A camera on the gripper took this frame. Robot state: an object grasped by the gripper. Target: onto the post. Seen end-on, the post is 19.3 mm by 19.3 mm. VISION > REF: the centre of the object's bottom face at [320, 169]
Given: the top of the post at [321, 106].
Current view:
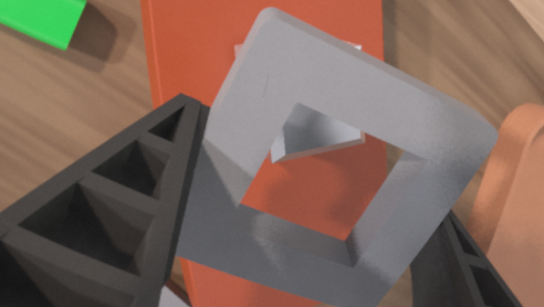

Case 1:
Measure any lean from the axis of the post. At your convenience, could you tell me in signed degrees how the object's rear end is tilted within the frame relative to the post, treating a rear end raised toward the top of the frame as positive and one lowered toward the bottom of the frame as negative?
-8°
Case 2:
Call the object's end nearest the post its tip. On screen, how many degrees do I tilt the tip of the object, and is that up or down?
8°, down
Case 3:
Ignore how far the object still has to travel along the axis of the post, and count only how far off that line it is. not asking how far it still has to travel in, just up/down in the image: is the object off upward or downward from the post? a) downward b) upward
a
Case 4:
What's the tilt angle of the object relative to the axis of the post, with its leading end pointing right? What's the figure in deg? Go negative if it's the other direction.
16
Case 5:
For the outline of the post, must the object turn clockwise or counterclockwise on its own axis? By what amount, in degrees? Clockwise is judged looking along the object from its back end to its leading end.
Counterclockwise, 30°
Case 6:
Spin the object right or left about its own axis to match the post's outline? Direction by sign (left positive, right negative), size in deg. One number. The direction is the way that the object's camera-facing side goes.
30
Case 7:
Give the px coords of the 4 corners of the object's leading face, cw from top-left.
[264, 1], [482, 113], [360, 287], [157, 218]
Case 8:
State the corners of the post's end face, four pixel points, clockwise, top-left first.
[278, 71], [357, 59], [360, 138], [285, 154]
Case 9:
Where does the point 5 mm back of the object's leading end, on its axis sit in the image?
[325, 186]
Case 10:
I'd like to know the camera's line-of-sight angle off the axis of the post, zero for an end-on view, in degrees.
29°
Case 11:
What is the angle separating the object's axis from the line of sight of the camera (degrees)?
32°
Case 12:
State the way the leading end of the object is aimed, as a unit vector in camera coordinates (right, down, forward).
[-0.14, -0.34, 0.93]
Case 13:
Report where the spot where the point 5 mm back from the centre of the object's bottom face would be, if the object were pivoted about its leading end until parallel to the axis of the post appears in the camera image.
[335, 181]
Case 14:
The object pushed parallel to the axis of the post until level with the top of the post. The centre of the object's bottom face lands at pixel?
[282, 137]
